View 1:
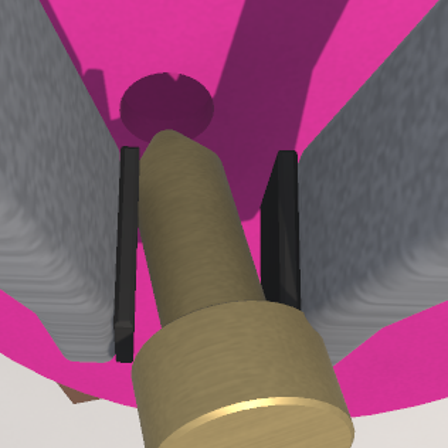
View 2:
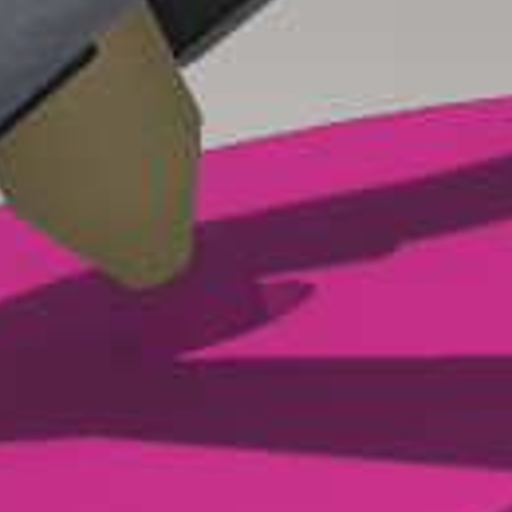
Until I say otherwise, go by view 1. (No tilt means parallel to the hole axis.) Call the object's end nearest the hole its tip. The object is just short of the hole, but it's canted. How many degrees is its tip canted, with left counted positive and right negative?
+11°
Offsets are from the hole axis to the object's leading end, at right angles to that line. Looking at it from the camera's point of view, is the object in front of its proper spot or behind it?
behind
